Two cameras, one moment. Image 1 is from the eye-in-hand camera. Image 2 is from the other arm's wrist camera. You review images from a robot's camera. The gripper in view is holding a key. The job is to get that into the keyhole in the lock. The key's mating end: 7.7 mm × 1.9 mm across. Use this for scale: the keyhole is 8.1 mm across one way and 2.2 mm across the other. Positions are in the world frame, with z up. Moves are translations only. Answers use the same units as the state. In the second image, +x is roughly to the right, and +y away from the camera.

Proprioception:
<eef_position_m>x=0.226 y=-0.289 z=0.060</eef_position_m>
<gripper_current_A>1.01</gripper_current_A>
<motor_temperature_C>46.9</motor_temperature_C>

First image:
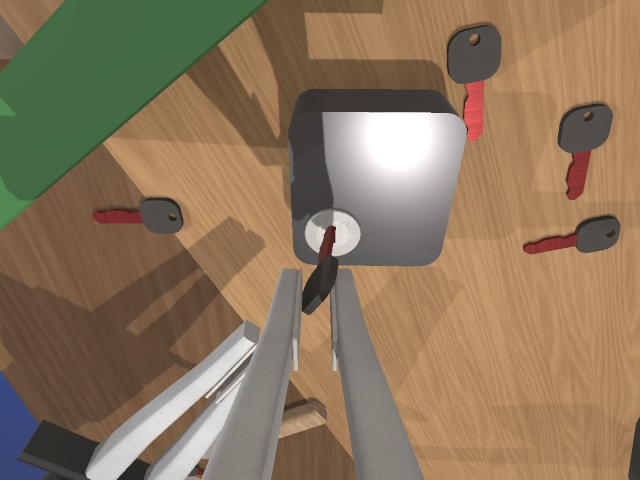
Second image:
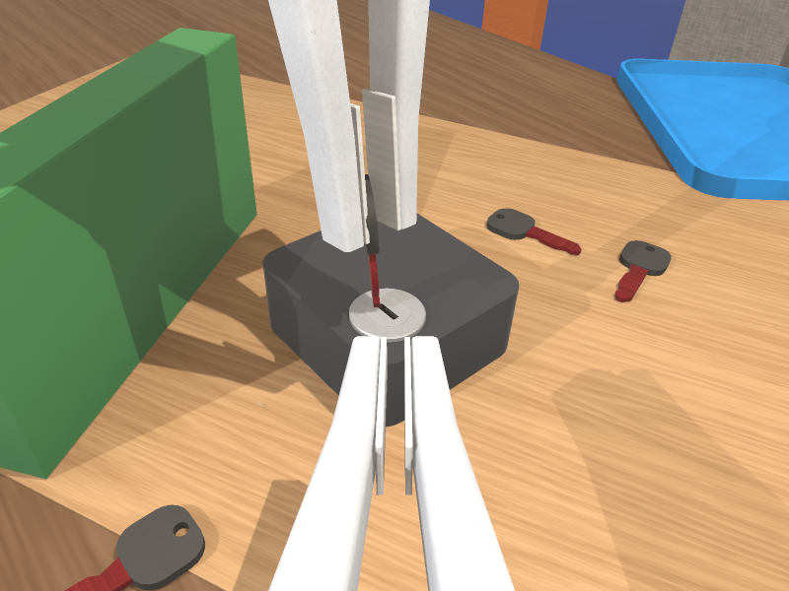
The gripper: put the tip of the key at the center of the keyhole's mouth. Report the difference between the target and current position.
x=0.004 y=-0.001 z=-0.001

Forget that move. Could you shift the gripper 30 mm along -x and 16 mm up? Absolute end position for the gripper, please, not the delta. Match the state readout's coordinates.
x=0.196 y=-0.289 z=0.076
